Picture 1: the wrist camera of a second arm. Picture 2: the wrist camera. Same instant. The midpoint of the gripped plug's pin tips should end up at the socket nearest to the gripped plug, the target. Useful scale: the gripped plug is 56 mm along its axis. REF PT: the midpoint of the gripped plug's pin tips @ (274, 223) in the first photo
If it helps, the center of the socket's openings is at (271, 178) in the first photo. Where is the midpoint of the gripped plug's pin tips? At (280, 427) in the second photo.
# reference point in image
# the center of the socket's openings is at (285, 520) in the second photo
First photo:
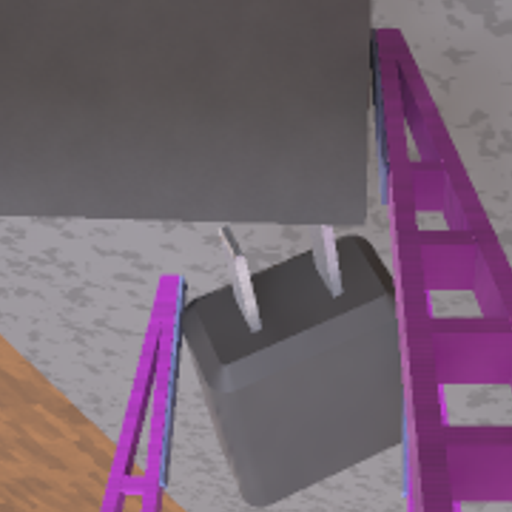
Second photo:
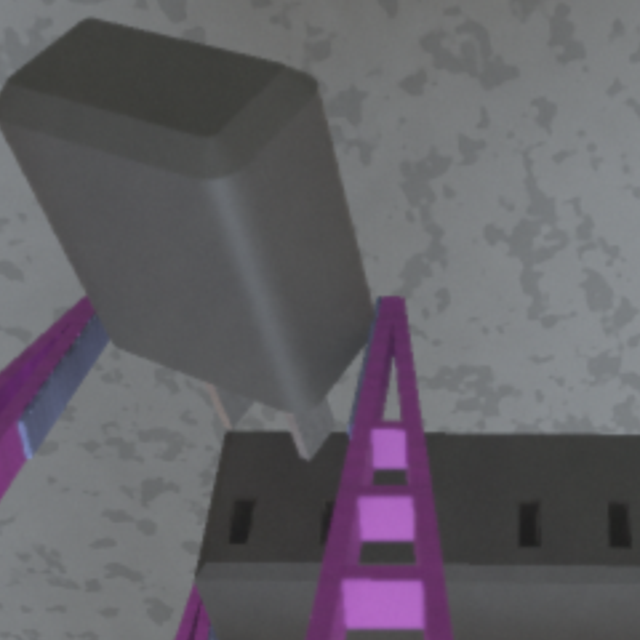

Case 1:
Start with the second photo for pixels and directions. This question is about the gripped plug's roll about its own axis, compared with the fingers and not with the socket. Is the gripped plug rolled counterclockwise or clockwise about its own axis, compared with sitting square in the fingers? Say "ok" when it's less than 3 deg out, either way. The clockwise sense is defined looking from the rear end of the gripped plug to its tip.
clockwise
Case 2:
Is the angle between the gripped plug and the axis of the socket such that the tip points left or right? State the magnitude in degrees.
5 deg right
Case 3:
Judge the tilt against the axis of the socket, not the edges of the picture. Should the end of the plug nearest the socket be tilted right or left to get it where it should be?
left
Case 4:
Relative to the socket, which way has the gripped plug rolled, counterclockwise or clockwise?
clockwise
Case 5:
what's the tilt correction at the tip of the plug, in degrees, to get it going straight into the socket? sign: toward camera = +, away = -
-2°
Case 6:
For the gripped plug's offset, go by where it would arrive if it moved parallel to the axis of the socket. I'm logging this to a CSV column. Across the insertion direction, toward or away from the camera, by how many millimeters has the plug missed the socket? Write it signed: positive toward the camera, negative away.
-4.8
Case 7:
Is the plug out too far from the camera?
Yes
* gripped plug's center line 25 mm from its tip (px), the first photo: (296, 330)
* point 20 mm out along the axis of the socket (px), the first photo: (277, 278)
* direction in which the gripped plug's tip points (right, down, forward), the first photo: [-0.11, -0.73, -0.68]
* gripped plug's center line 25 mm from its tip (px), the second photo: (230, 297)
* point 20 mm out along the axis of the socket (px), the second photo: (263, 435)
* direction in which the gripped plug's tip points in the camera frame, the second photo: [0.09, 0.66, 0.75]
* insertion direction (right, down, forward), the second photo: [0.00, 0.65, 0.76]
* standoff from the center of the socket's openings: 14.8 mm
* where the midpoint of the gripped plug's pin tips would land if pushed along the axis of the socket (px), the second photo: (295, 489)
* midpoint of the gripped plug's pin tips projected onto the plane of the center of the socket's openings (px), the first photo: (269, 147)
